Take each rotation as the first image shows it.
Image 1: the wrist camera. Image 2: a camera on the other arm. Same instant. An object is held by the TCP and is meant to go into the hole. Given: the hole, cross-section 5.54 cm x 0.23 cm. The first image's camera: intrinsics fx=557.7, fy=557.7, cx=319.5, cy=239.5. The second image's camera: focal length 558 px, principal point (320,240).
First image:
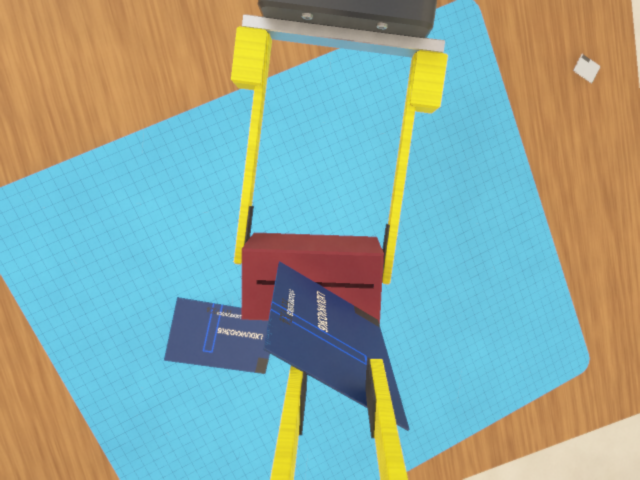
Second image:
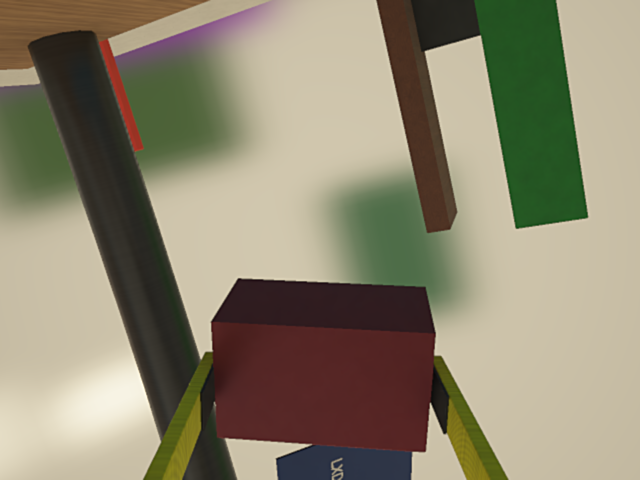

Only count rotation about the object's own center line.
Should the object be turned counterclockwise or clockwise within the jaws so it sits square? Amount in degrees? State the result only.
31° counterclockwise
